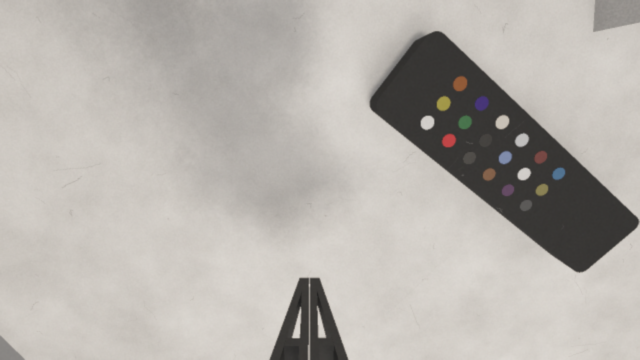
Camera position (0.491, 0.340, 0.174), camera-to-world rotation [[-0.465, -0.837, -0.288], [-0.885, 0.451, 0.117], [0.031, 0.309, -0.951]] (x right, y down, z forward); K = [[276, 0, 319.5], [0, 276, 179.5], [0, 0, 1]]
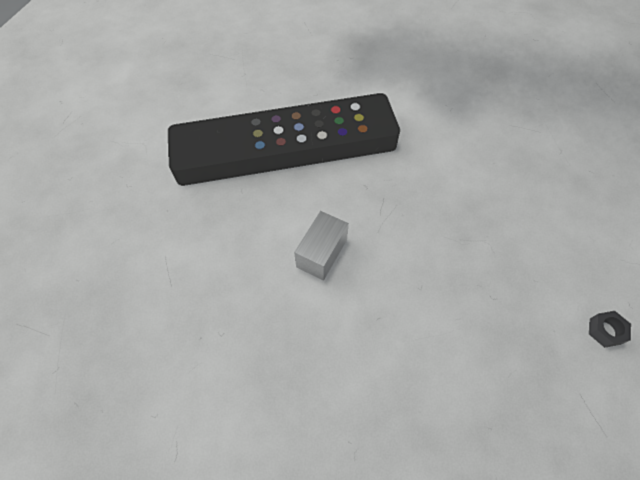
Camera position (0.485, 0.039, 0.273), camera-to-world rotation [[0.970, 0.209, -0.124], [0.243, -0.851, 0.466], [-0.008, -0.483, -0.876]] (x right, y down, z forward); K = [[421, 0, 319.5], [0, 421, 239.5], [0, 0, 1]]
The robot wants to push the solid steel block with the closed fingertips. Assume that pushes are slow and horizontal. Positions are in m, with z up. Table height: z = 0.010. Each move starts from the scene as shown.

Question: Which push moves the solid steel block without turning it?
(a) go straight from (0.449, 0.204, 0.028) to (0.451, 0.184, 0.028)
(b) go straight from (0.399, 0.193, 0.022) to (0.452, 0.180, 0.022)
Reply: (a)
